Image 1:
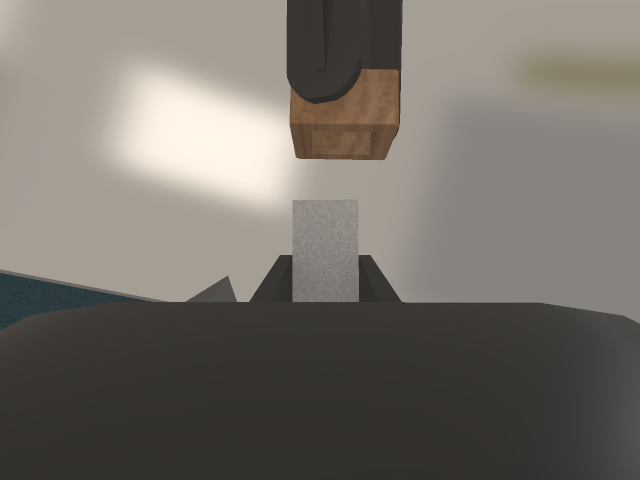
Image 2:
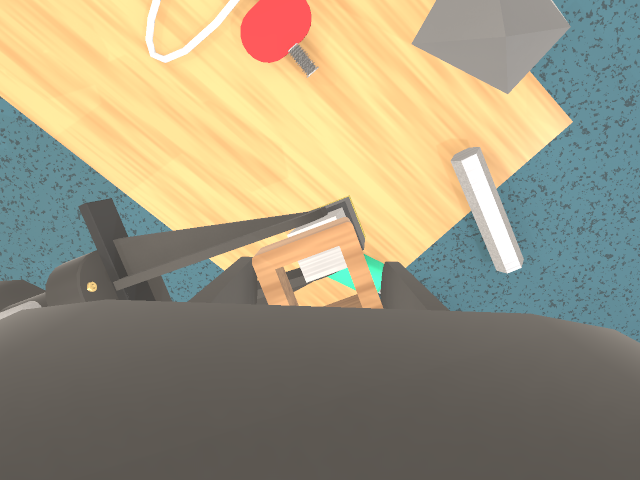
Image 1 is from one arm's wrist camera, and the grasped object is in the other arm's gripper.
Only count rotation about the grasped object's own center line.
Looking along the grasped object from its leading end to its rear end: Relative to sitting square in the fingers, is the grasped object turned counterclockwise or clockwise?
clockwise

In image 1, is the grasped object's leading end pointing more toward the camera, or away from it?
toward
